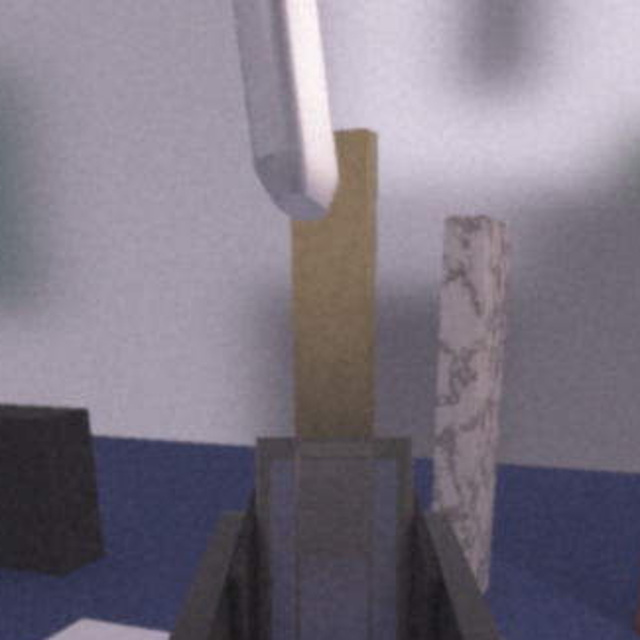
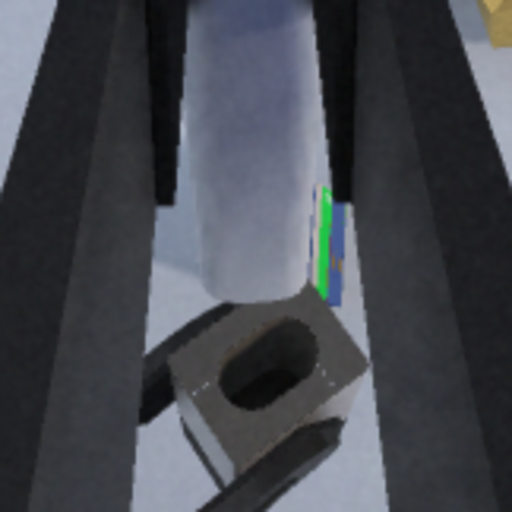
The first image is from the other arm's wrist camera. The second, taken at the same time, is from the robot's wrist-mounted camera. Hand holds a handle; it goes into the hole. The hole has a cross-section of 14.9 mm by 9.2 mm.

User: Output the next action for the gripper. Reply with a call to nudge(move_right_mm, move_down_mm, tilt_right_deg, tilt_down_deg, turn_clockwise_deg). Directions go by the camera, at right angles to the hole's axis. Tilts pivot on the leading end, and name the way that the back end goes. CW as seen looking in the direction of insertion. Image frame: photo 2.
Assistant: nudge(2.3, 3.1, 1, 8, -32)
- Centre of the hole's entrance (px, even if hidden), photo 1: (334, 449)
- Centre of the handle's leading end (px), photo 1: (302, 208)
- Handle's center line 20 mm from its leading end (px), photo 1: (281, 45)
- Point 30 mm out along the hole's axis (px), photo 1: (334, 198)
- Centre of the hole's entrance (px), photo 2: (268, 363)
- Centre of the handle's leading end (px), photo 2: (254, 285)
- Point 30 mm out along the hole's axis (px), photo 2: (273, 309)
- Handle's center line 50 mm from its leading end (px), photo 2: (251, 60)
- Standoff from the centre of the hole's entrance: 29 mm
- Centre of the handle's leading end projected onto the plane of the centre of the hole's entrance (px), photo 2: (251, 339)
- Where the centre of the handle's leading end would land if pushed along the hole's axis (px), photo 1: (302, 449)
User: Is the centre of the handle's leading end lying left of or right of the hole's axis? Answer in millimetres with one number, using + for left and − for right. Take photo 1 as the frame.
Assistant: 4
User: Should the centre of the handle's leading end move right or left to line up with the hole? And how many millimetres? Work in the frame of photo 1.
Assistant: Right, 4 mm
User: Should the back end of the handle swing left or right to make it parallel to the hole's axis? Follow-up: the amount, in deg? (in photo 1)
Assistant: Right, 7 deg
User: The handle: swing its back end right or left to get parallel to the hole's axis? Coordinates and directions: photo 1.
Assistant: Right
